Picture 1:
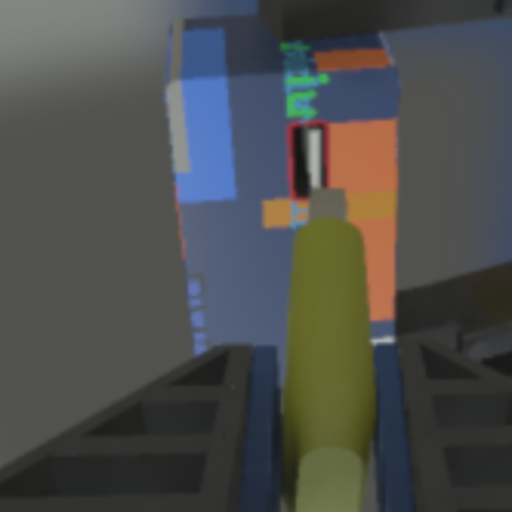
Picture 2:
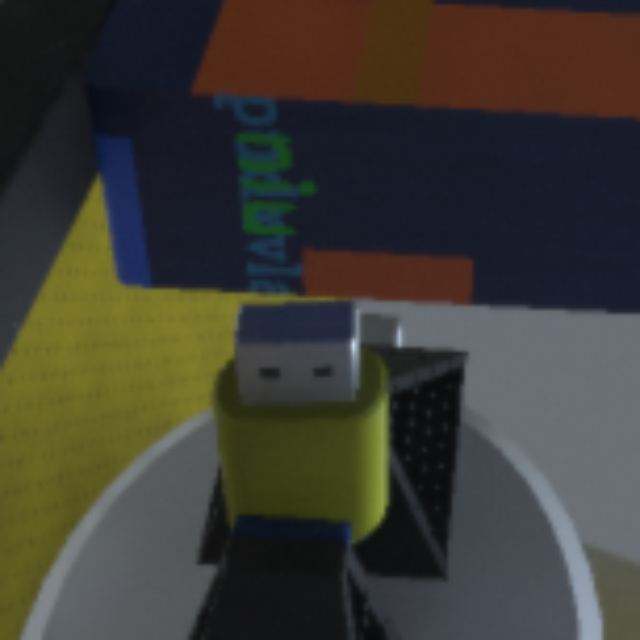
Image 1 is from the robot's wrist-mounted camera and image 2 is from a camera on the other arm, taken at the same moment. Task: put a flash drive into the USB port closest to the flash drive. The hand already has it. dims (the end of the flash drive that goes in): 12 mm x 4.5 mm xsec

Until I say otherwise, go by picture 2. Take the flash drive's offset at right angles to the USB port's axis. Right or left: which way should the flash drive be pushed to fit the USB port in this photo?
It should be pushed to the right.
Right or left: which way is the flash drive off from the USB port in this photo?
It's off to the left.
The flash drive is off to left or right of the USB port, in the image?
Left
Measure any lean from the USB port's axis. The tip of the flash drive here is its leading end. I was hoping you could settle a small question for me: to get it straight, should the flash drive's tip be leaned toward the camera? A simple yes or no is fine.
No
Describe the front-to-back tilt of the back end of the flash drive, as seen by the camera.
Leaning away from the camera
